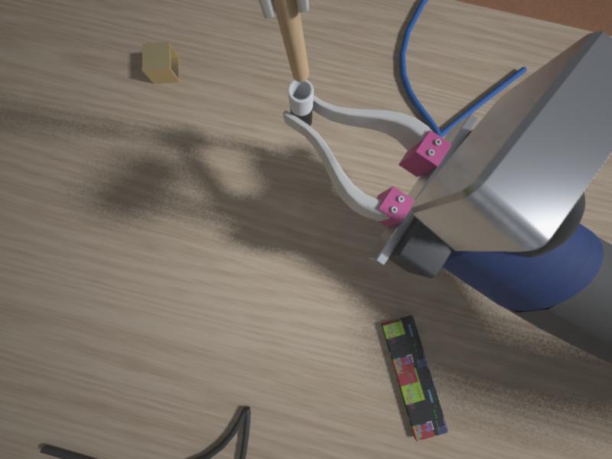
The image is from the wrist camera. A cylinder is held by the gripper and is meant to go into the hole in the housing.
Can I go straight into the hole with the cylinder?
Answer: No. Tilt the cylinder's back end 7 deg right and 6 deg away from the camera, pivoting on its tip. Then guide it straight in.
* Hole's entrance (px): [300, 89]
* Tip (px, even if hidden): [301, 75]
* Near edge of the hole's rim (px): [301, 99]
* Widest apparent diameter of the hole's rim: 20 px
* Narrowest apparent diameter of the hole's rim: 19 px
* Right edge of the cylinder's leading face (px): [307, 74]
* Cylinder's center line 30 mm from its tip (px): [290, 26]
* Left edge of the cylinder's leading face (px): [295, 75]
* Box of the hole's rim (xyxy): [290, 80, 310, 99]
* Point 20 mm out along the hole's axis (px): [299, 61]
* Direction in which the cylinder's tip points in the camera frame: [0.13, -0.03, 0.99]
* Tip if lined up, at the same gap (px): [300, 73]
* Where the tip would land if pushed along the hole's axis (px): [301, 91]
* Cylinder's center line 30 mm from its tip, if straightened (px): [299, 17]
